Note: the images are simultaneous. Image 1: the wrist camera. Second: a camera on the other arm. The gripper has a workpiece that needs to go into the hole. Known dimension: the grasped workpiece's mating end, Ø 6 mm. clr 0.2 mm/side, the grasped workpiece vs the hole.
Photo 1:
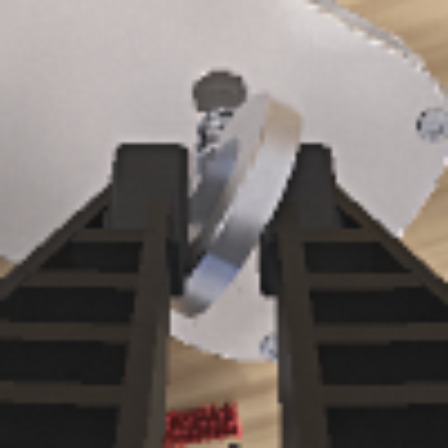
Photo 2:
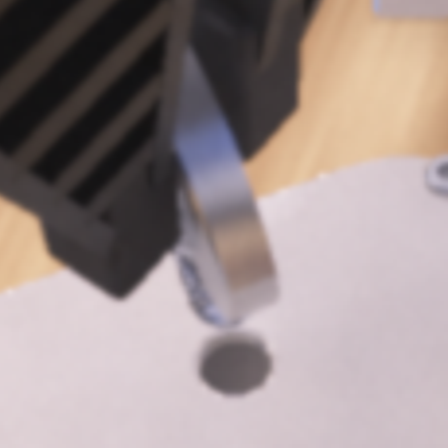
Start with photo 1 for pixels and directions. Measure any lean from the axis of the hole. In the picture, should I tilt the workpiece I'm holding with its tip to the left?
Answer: Yes
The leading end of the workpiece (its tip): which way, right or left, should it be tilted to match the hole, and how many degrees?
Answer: Left, 3°
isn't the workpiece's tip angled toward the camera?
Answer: no
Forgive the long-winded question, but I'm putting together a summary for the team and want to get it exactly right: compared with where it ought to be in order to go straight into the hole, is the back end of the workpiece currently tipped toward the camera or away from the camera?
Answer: Toward
